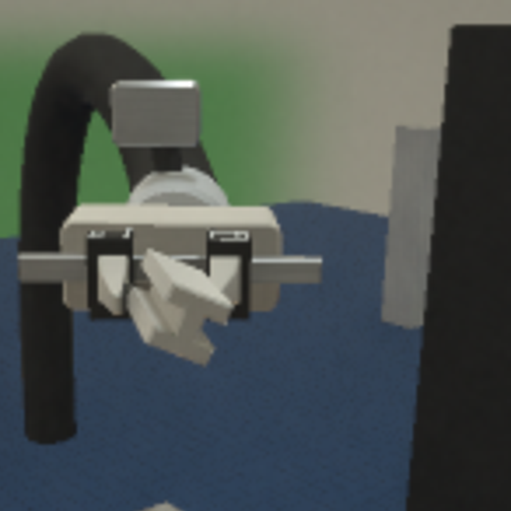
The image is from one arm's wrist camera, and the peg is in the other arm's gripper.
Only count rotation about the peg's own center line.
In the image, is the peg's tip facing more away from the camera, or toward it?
Toward

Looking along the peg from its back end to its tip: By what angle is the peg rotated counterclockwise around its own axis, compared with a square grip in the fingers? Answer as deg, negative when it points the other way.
25
